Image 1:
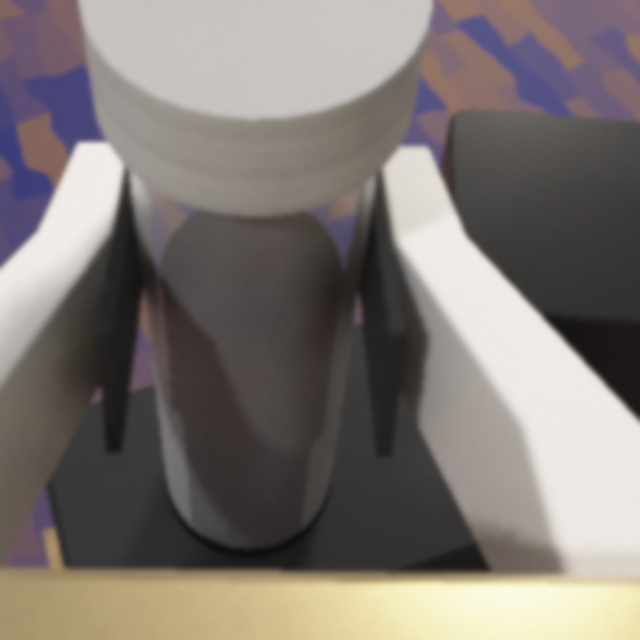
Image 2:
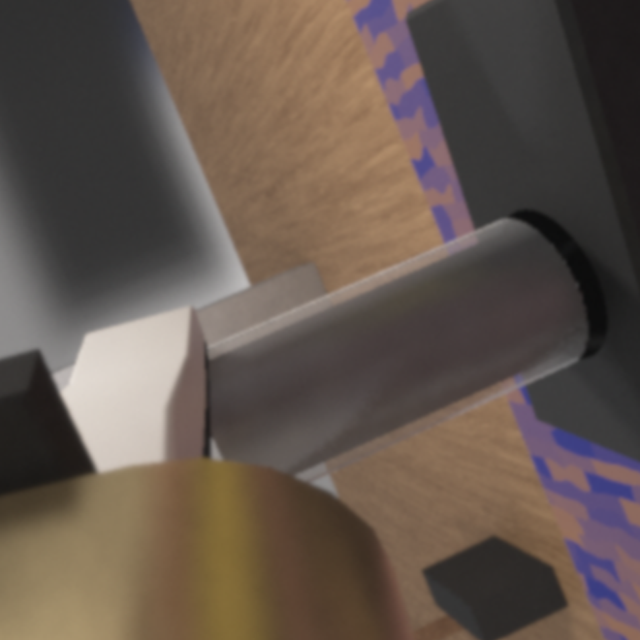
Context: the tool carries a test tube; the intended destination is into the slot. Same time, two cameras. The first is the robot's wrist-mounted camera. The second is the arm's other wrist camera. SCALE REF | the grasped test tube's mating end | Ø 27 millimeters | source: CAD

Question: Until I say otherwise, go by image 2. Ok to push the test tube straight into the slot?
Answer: Yes. It's lined up and straight, so slide it straight in.
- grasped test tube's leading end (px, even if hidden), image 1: [248, 466]
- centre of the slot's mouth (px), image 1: [248, 472]
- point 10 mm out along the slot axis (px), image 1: [248, 447]
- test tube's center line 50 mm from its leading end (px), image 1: [250, 312]
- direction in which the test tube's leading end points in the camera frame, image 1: [-0.01, 0.66, 0.75]
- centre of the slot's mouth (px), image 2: [549, 284]
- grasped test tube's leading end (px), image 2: [537, 290]
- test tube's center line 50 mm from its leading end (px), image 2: [272, 407]
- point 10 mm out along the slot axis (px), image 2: [498, 307]
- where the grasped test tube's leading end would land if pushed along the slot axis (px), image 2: [549, 284]
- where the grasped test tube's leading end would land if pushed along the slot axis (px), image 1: [248, 472]
